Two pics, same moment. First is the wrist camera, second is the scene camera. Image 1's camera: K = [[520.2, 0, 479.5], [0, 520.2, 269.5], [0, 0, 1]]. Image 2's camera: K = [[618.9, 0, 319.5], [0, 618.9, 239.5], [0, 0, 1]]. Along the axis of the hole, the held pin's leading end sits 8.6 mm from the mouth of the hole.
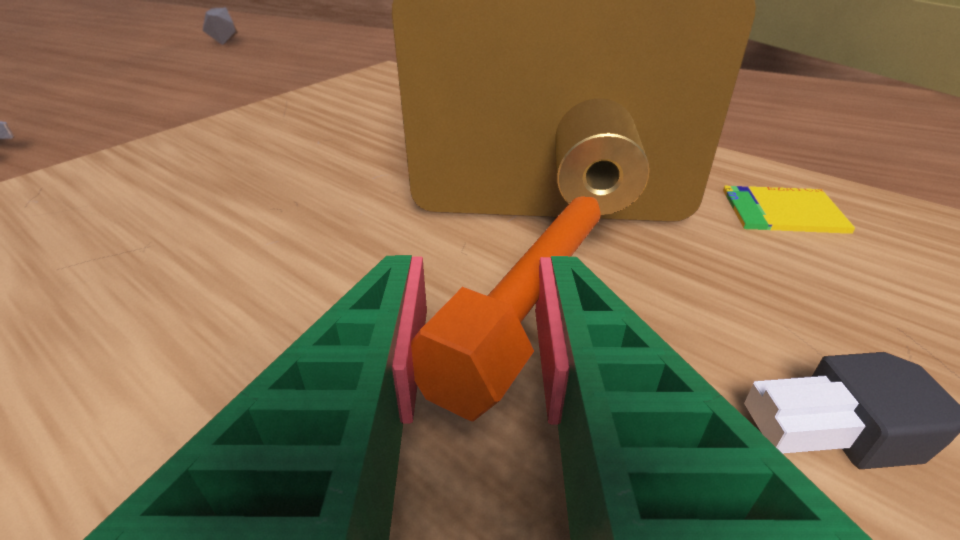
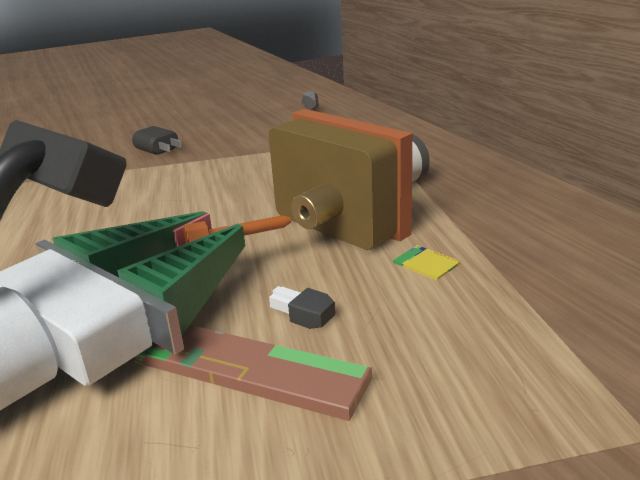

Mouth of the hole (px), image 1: [602, 177]
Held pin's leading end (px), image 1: [591, 203]
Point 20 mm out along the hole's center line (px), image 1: [611, 220]
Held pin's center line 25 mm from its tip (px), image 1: [548, 255]
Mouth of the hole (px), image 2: [303, 212]
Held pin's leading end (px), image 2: [290, 220]
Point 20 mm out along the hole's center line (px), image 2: [279, 224]
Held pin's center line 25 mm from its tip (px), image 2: [250, 227]
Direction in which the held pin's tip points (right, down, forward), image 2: [0.93, -0.20, 0.31]
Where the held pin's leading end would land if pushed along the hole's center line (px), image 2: [300, 215]
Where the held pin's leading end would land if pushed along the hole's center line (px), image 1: [588, 185]
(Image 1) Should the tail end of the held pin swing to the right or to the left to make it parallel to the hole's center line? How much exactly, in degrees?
23° right
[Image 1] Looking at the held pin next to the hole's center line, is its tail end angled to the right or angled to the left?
Left
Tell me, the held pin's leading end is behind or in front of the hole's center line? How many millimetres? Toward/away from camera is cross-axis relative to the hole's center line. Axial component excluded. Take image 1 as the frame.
1.6 mm behind
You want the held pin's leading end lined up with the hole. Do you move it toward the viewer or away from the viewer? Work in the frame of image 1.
Toward
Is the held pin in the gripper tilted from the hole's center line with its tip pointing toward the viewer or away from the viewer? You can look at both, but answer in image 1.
Away
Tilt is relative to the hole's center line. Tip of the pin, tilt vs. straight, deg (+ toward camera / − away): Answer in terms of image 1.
-9°
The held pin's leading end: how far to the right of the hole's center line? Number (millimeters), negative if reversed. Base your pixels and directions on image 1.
-3.7
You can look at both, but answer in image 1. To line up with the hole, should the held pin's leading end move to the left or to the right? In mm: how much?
3.7 mm right
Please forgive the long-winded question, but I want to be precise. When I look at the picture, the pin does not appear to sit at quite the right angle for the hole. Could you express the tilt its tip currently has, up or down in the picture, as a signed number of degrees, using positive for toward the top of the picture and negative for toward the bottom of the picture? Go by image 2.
-14°
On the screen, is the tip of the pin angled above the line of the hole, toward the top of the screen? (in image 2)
No
